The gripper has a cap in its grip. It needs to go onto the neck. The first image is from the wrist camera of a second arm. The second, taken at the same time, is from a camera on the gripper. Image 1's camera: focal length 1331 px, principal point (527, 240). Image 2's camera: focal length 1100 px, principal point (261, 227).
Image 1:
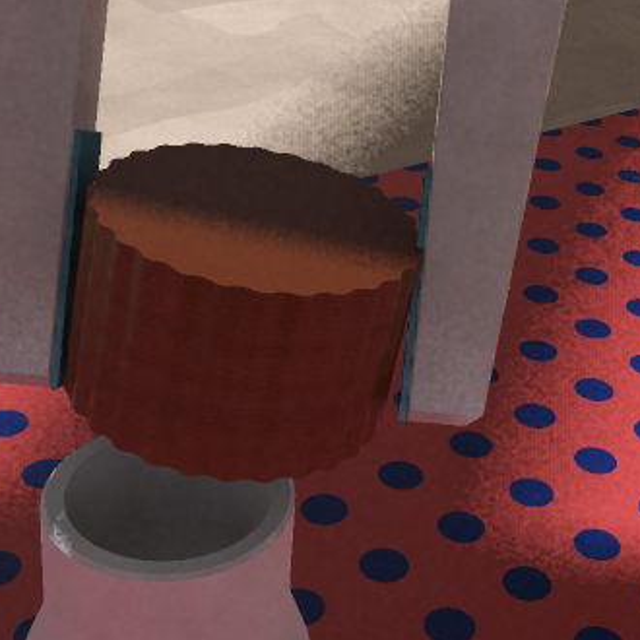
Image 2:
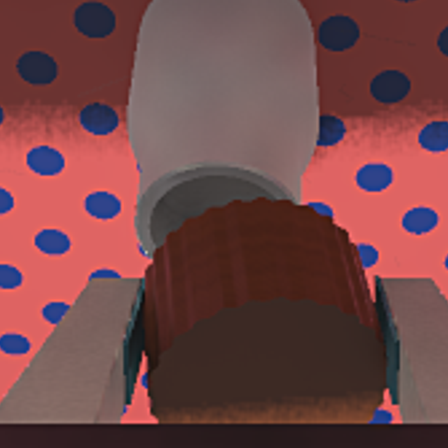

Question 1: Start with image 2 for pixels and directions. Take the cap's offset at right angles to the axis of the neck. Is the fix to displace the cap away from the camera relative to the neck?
Yes
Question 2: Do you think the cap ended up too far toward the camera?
Yes
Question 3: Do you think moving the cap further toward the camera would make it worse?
Yes
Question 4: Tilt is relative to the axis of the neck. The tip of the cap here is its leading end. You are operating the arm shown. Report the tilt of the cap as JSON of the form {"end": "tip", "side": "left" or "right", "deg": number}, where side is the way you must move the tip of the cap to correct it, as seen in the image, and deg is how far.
{"end": "tip", "side": "right", "deg": 6.6}
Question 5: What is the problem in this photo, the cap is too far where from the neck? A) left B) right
B
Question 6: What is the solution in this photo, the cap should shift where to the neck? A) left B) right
A
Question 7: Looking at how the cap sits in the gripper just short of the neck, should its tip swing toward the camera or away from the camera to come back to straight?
Its tip should swing 3.5° toward the camera.
